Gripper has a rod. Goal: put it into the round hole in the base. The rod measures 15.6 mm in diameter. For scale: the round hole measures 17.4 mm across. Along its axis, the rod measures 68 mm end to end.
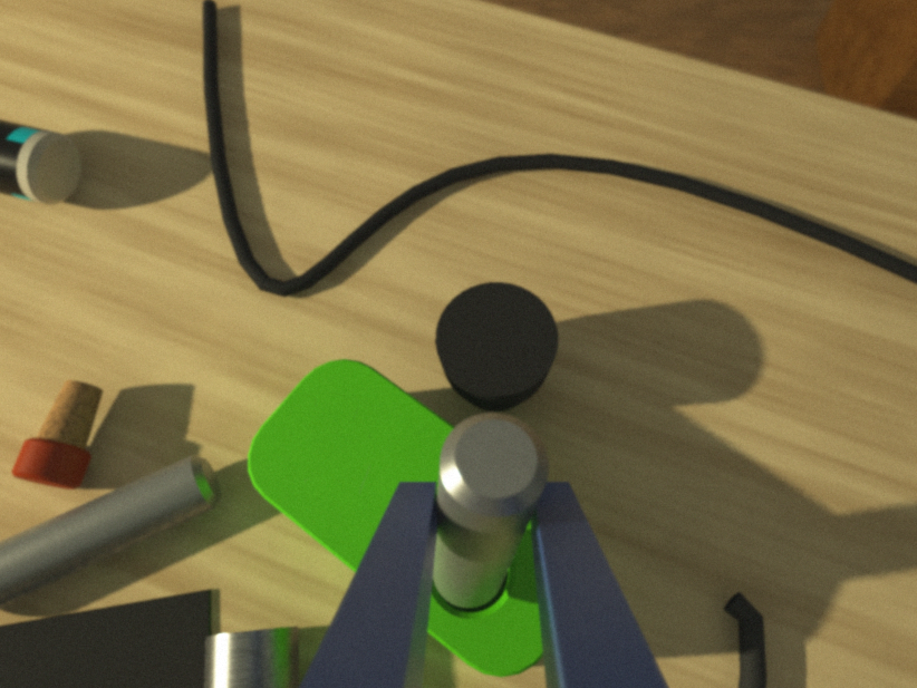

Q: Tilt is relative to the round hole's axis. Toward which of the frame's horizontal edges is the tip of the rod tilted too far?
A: Toward the bottom edge

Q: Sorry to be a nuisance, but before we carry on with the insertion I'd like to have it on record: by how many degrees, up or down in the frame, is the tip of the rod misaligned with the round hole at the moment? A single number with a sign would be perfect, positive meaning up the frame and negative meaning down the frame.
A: -9°

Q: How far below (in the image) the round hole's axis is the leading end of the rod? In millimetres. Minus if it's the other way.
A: 0

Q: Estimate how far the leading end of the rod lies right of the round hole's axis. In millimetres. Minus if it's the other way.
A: -1

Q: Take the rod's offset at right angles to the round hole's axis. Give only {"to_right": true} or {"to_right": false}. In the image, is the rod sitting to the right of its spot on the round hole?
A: {"to_right": false}

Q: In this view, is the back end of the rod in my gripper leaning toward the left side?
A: No

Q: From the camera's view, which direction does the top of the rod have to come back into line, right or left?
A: Left
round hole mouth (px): x=471, y=570
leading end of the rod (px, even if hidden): x=467, y=571
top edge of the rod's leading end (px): x=467, y=545
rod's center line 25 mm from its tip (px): x=475, y=540
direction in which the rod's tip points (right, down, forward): [-0.08, 0.54, 0.84]

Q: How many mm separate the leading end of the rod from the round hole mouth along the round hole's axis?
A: Hard to tell from nearly end-on: about 0 to 18 mm. A look from the side would settle it.
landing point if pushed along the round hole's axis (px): x=468, y=573
